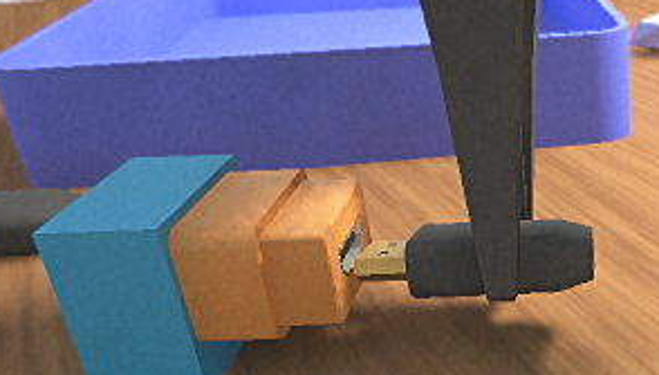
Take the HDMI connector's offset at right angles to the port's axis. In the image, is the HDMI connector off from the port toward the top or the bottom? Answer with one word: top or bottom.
bottom
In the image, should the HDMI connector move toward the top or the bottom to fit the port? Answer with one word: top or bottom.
top
